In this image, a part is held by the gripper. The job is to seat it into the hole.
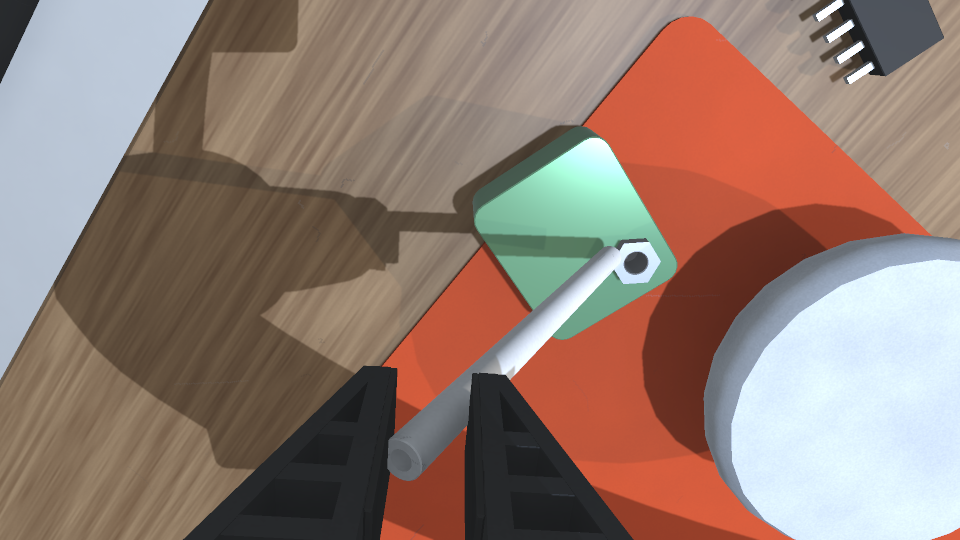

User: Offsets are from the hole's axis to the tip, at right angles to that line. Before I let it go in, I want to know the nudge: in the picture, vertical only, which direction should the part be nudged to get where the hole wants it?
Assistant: Down
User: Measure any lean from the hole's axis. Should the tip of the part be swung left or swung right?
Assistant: It should be swung left.
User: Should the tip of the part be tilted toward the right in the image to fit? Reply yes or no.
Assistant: no
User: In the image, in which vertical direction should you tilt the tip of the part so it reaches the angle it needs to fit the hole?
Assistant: Up
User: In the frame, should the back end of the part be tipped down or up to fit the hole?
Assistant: down
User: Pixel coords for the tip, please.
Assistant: (609, 257)
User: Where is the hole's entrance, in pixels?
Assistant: (636, 263)
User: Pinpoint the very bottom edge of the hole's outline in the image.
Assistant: (635, 274)
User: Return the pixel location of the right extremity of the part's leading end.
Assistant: (621, 258)
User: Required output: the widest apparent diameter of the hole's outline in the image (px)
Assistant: 24 px
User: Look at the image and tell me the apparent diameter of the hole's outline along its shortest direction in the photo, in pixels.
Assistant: 21 px
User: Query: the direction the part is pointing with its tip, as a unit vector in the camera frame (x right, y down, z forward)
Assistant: [0.44, -0.27, 0.86]
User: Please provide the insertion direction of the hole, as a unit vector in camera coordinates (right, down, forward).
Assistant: [-0.03, -0.34, 0.94]
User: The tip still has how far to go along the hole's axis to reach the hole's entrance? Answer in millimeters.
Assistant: 5.7 mm
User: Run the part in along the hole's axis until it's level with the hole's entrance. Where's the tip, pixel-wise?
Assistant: (605, 251)
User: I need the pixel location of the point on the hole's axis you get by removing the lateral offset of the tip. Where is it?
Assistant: (640, 269)
